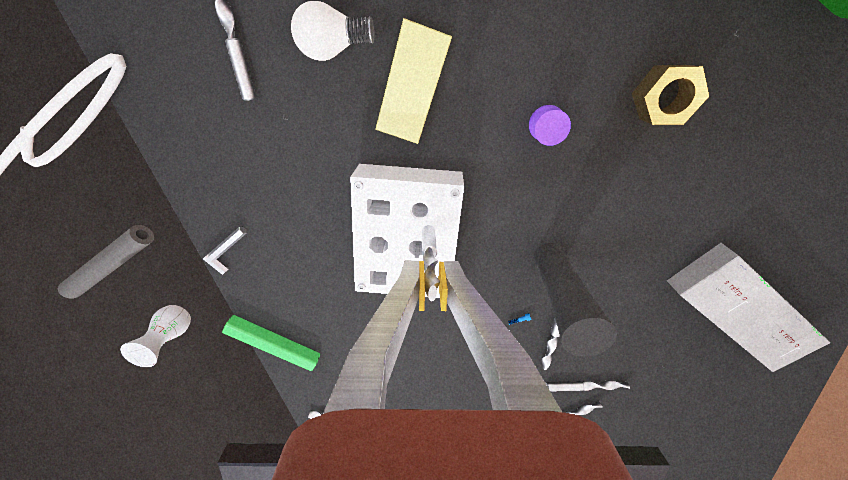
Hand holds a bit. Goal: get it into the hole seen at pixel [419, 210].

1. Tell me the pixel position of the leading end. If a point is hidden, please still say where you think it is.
x=428, y=230

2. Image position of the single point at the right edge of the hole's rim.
x=428, y=211

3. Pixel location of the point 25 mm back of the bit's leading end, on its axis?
x=429, y=246

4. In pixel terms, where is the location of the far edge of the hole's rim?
x=419, y=218

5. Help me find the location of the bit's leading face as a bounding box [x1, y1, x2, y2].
[423, 225, 433, 235]

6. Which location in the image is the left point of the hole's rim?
x=411, y=209

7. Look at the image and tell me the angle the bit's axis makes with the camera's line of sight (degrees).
22

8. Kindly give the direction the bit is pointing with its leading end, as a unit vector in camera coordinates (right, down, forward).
[-0.01, -0.40, 0.92]

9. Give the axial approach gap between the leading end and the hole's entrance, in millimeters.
8

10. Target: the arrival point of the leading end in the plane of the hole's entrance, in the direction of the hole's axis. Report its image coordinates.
x=428, y=225

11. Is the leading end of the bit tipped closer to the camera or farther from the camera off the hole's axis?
Farther

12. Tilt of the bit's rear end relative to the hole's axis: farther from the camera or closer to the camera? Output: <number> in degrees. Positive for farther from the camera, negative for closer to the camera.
-6

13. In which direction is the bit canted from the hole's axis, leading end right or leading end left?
Left

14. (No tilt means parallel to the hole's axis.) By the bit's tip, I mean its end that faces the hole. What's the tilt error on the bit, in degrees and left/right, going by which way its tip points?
3° left

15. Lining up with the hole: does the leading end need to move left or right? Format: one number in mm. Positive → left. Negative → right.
7

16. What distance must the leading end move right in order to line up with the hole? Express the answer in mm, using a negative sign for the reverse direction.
-7

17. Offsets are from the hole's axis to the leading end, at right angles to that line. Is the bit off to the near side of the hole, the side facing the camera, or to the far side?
far

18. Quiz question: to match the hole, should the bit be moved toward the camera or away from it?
Toward it
